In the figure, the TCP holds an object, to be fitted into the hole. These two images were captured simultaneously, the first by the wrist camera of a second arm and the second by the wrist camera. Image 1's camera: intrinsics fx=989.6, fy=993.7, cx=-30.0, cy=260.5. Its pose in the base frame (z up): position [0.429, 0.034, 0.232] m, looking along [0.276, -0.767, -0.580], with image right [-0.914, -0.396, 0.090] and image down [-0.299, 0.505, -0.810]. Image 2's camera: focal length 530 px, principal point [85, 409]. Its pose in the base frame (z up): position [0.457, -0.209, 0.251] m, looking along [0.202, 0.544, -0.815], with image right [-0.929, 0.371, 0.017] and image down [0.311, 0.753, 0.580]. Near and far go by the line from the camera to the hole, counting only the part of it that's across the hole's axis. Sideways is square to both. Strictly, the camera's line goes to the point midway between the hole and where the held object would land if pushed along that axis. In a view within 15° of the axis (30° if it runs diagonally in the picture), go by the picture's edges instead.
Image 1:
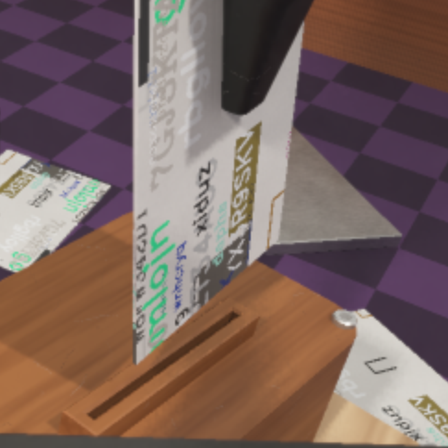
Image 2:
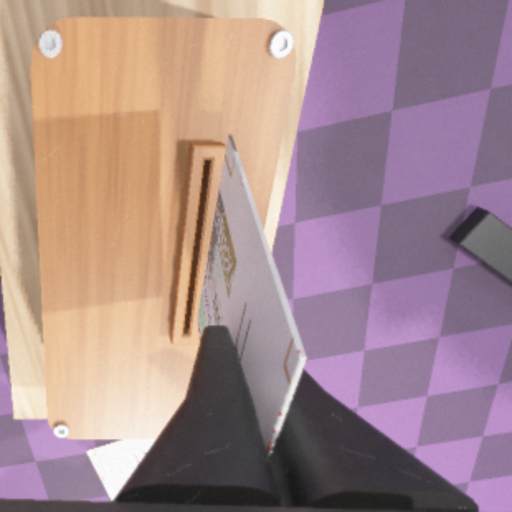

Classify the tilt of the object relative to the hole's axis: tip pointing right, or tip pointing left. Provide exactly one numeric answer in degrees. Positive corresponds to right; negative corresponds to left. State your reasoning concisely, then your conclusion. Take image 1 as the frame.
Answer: Tip at [209, 298]
30 mm back along its center line: [217, 185]
If it were straight, that would be at [243, 181]
The difference has a component of 24.2 px left
At about 5.05 px/mm, that's 24.2 / 5.05 = 4.8 mm
Its rear end leans asin(4.8 / 30) = 9° that way, so its tip points right
So: 9

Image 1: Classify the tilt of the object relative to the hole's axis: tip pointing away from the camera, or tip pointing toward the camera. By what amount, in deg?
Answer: Away, 6°

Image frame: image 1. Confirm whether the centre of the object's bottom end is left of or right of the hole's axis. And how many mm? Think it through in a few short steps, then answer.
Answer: Tip at [209, 298], hole at [169, 358]
Gap along the axis ≈ 12.9 mm
Pushed straight in, it lands at [196, 342]
Its miss has a component of 22.6 px right
Scale that way ≈ 4.54 px/mm
Offset = 22.6 / 4.54 = 5.0 mm
So: Right, 5.0 mm

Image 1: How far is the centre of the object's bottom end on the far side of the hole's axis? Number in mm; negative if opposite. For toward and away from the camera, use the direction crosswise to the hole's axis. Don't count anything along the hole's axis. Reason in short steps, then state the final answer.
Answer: Image 1: tip at [209, 298], hole at [169, 358]
Image 2: tip at [212, 238], hole at [196, 256]
Let g be the gap along the axis, d the offset away from image 1's camera, and s the offset to the right in image 1
s ≈ 5.0 mm
In image 1 it looks 15.3 mm out along the axis: 0.78 g + 0.63 d - 0.01 s = 15.3
In image 2 it looks -2.0 mm out along the axis: 0.39 g - 0.91 d + 0.12 s = -2.0
Solving: g = 12.9 mm, d = 8.4 mm
So: 8.4
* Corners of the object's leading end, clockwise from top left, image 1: [136, 360], [271, 241], [275, 242], [140, 362]
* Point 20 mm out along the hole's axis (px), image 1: [188, 287]
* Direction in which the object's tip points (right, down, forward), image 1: [0.10, 0.78, 0.62]
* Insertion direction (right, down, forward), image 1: [-0.09, 0.81, 0.58]
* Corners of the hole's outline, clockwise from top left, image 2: [204, 161], [211, 161], [189, 334], [183, 334]
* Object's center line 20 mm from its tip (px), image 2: [219, 275]
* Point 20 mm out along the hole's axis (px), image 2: [209, 280]
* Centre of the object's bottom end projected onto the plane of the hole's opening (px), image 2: [203, 224]

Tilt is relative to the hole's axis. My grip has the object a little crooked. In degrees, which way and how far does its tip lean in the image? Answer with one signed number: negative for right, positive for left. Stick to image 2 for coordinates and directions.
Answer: -10°

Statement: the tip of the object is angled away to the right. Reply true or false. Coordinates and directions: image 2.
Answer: true
